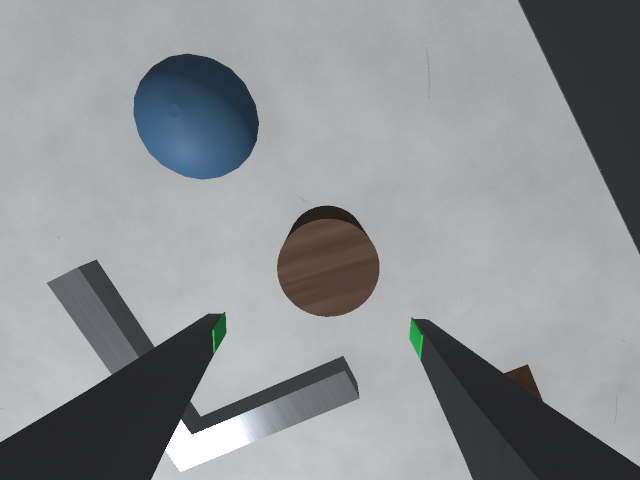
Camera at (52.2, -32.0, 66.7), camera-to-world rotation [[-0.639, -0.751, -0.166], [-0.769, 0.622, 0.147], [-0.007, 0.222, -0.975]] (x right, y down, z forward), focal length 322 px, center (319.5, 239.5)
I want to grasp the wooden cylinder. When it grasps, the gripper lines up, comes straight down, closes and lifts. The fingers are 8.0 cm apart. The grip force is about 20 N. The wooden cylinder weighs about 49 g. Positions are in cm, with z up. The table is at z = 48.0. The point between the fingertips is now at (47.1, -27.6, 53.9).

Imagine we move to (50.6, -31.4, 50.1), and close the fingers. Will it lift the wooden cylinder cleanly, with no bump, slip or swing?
No
